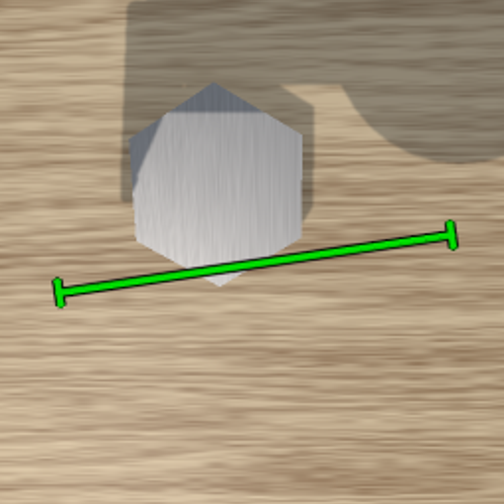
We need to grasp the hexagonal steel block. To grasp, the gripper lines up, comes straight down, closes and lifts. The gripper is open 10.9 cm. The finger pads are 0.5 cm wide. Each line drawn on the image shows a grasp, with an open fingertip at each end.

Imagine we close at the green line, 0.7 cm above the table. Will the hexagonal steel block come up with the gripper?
No.
